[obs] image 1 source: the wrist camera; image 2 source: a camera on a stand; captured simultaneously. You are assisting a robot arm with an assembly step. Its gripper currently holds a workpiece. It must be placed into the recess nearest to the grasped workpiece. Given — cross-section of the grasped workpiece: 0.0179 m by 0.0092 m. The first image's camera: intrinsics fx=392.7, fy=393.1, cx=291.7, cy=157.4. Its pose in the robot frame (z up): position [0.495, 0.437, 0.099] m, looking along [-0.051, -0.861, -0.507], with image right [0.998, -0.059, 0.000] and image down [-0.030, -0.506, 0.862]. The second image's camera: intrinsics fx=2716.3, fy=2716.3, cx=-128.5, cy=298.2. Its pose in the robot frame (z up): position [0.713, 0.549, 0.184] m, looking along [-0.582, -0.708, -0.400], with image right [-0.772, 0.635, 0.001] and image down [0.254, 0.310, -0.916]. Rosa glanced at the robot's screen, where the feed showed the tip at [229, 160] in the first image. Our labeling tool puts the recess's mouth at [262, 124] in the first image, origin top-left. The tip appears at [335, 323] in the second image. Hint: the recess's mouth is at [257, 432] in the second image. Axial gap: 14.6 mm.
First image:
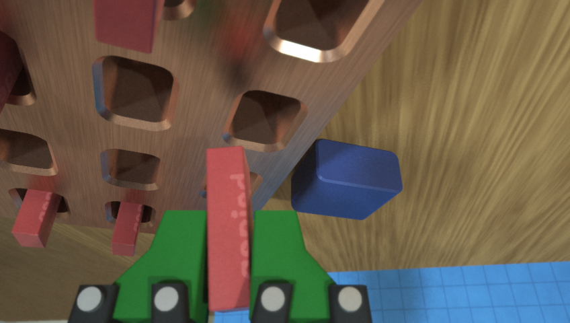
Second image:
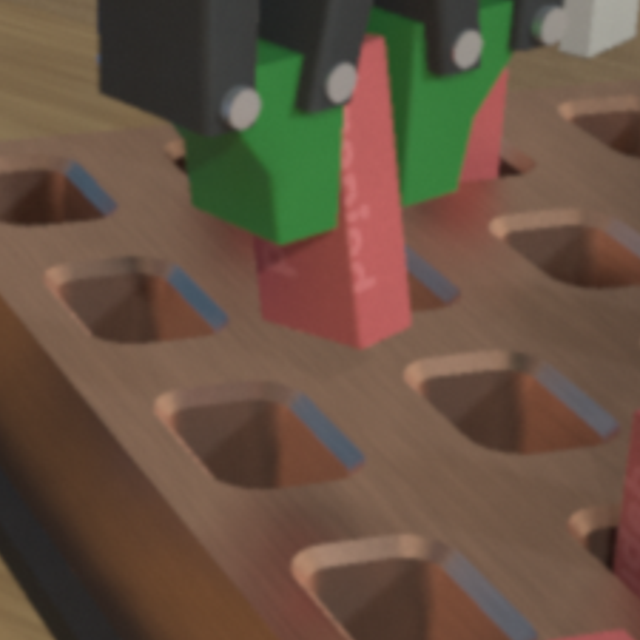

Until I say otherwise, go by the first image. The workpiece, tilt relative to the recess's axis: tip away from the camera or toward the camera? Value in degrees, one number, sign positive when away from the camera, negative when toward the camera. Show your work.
If it were straight, the workpiece would be seen about 60° from end-on
It's seen about 67° from end-on
Its back end leans 67 - 60 = 7° away from the camera, so its tip points toward the camera
Answer: -7
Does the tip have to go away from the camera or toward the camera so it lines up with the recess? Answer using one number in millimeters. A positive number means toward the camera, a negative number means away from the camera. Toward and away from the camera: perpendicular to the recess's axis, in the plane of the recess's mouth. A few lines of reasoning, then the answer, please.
The first image: tip at [229, 160], recess at [262, 124]
The second image: tip at [335, 323], recess at [257, 432]
Let g be the gap along the axis, d the offset away from the first image's camera, and s the offset to the right in the first image
s ≈ -8.5 mm
In the first image it looks 9.8 mm out along the axis: 0.82 g + 0.57 d + 0.03 s = 9.8
In the second image it looks 8.8 mm across the axis (right is positive): -0.61 d - 0.8 s = 8.8
Solving: g = 14.5 mm, d = -3.3 mm
Answer: -3.3
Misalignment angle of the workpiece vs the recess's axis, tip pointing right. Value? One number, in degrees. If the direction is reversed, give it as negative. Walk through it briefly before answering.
Tip at [229, 160]
30 mm back along its center line: [234, 277]
If it were straight, that would be at [218, 275]
The difference has a component of 15.3 px right
At about 4.38 px/mm, that's 15.3 / 4.38 = 3.5 mm
Its back end leans asin(3.5 / 30) = 7° that way, so its tip points left
Answer: -7
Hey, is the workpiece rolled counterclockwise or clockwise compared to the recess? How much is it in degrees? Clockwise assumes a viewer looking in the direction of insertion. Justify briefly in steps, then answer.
Across its tip, its midline runs from [211, 161] to [246, 158]
Matched to the recess, that would run from [211, 159] to [246, 161]
So it's rolled about 20° counterclockwise
Answer: 20 degrees counterclockwise
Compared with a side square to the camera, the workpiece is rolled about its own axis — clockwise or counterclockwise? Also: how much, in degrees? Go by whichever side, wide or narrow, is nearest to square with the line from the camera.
7 degrees counterclockwise
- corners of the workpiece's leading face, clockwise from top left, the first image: [205, 148], [243, 144], [249, 170], [217, 173]
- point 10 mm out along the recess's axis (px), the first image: [261, 154]
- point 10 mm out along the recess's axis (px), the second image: [262, 360]
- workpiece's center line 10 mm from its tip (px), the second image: [327, 248]
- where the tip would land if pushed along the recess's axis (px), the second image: [327, 428]
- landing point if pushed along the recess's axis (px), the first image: [233, 115]
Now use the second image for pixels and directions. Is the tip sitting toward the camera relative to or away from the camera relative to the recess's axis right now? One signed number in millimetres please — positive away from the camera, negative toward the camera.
+2.7
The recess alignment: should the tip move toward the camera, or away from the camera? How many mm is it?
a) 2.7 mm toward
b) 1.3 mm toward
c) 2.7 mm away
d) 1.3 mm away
a
